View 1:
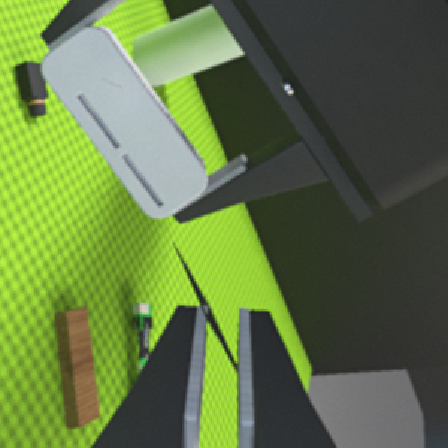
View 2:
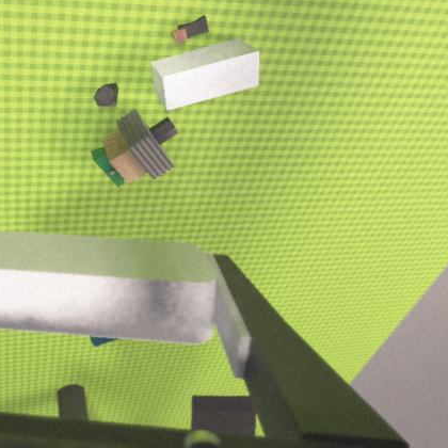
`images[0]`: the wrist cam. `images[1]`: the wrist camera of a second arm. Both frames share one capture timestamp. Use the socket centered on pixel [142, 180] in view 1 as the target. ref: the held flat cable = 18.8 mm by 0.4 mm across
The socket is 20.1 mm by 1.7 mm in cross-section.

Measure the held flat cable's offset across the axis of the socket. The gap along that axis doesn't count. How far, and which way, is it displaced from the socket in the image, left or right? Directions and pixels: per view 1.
14.4 mm right
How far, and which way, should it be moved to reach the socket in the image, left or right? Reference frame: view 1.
14.4 mm left
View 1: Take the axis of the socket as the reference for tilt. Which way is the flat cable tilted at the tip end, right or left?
Left
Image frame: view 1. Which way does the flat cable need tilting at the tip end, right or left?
Right
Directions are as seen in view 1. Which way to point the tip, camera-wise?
Toward the camera.
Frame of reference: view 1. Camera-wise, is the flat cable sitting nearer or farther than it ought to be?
farther
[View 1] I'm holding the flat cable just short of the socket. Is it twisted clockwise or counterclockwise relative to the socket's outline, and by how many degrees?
Clockwise, 7 degrees.
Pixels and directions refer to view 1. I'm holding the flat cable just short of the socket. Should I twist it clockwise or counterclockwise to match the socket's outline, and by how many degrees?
Counterclockwise, 7 degrees.
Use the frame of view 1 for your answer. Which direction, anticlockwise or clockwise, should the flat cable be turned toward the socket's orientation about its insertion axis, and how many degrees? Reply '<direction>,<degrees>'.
anticlockwise,7
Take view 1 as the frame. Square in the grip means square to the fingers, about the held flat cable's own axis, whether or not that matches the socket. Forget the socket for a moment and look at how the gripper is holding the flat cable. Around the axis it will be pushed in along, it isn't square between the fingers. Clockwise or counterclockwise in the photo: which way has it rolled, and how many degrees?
counterclockwise, 30 degrees
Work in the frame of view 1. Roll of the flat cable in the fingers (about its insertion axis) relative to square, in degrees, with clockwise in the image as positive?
-30°
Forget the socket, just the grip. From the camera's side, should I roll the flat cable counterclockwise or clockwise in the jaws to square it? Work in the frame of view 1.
clockwise
